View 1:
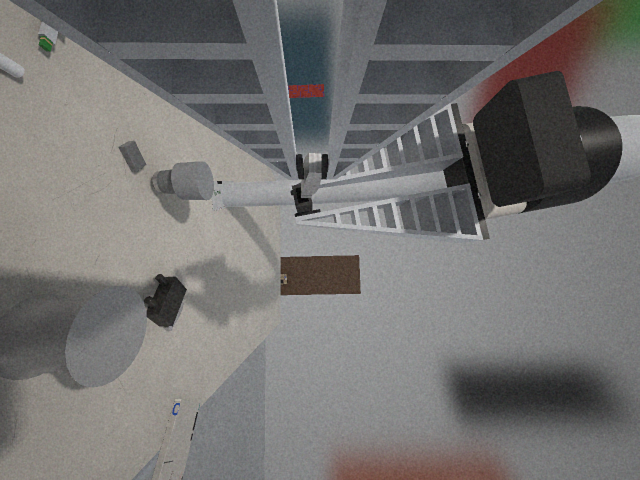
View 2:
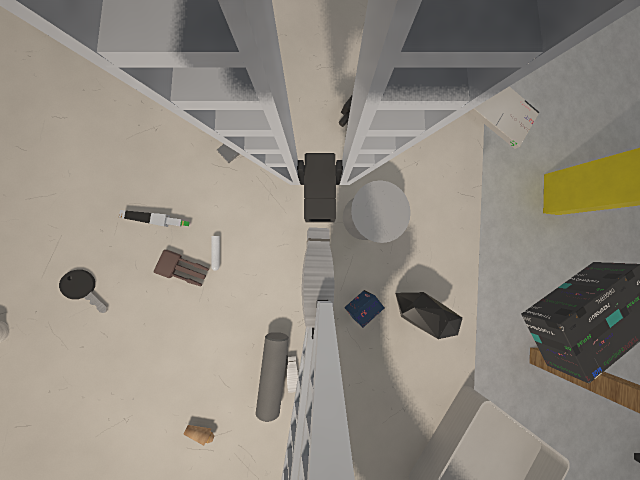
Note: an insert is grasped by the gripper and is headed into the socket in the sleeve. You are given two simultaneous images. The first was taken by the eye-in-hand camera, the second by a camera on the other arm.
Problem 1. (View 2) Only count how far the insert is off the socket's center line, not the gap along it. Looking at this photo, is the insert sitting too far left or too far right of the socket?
It's sitting too far left.
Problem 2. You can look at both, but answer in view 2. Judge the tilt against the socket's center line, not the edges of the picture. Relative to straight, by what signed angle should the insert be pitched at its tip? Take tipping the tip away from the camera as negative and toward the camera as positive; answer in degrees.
+7.6°
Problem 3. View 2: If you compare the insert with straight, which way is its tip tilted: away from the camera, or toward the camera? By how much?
Away from the camera, 7.6 degrees
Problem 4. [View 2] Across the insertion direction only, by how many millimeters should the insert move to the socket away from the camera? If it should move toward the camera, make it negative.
+2.4 mm
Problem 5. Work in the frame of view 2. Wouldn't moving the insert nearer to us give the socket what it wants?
No
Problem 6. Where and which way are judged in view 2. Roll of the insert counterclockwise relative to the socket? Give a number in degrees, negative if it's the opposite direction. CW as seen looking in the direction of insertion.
-10.0
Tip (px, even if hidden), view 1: (305, 190)
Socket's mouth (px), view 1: (302, 194)
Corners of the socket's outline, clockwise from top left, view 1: (295, 188), (305, 186), (308, 201), (298, 203)
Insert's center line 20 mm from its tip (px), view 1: (310, 177)
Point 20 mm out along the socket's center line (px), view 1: (300, 184)
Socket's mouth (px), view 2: (320, 220)
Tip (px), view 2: (318, 229)
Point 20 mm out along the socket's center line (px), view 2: (320, 269)
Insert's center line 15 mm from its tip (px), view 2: (317, 266)
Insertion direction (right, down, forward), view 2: [0.00, -1.00, 0.08]
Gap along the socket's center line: 4.1 mm
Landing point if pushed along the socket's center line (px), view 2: (318, 219)
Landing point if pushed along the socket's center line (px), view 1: (306, 192)
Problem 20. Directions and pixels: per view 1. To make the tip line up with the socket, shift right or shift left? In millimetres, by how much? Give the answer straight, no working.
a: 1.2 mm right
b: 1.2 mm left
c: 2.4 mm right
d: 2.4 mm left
d
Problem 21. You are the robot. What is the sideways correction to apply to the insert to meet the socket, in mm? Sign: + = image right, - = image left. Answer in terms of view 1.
-2.4 mm
